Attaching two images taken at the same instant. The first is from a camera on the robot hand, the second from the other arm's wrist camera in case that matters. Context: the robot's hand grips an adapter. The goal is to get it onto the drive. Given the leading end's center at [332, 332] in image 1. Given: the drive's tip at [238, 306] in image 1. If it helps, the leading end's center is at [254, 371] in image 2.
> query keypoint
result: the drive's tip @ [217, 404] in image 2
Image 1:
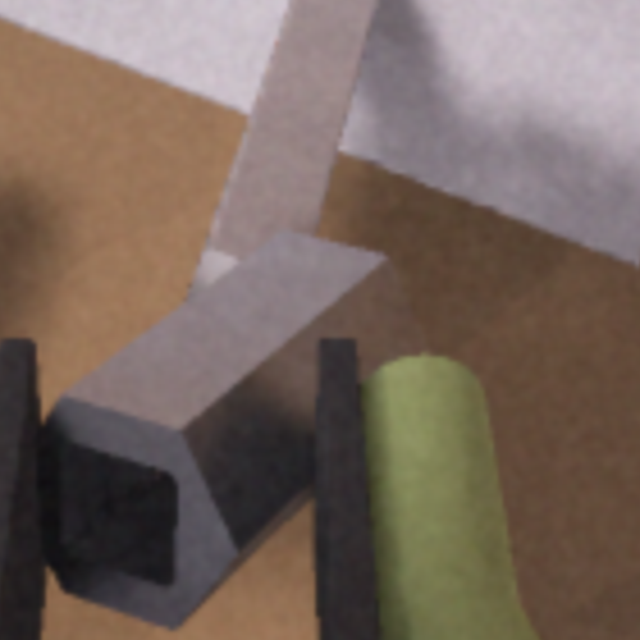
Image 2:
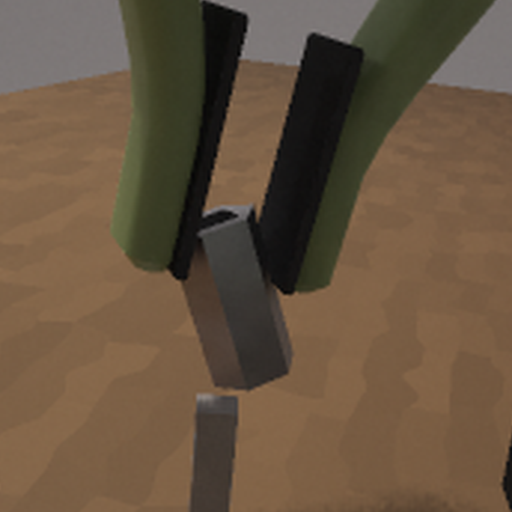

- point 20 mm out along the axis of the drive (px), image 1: [179, 498]
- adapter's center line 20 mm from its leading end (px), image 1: [161, 478]
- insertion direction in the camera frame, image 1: [0.16, -0.56, 0.81]
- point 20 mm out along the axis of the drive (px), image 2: [227, 277]
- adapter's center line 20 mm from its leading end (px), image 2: [218, 248]
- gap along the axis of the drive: 4.4 mm
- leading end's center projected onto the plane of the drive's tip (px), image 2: [252, 396]
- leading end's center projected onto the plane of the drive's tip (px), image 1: [340, 294]

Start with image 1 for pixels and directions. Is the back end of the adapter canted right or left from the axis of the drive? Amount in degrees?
left, 20 deg

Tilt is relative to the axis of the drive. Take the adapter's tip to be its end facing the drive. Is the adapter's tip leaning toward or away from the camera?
It's leaning away from the camera.

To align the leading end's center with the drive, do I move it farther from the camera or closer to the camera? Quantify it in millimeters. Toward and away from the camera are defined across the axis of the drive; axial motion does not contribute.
farther, 2.8 mm

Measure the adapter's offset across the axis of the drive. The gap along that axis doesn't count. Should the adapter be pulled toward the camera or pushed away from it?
pushed

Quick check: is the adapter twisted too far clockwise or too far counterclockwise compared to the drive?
counterclockwise

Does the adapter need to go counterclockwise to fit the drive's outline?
No
